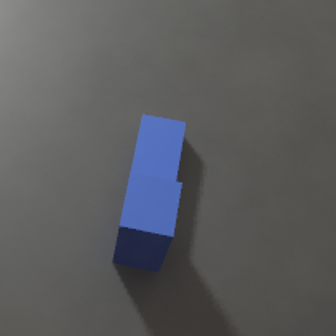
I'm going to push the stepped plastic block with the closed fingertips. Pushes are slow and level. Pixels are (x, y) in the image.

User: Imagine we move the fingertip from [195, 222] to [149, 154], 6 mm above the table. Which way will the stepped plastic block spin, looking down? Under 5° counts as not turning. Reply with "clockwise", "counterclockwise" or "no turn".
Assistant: counterclockwise
